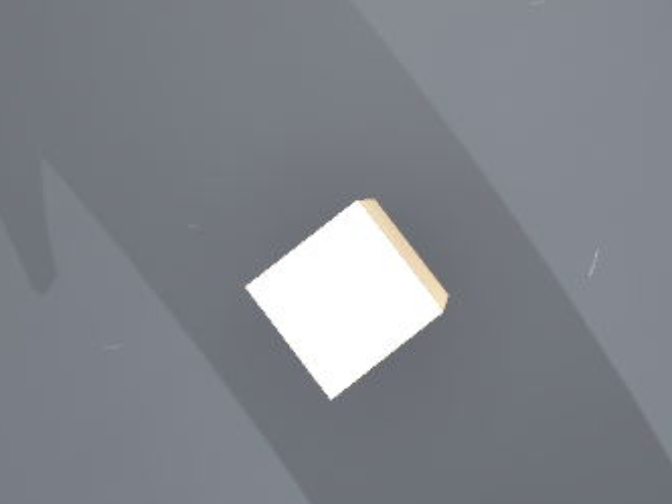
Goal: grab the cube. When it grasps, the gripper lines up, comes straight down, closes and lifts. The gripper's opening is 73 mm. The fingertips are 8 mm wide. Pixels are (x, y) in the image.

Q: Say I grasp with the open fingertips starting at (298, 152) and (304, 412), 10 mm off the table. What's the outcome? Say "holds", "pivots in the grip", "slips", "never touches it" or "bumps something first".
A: slips
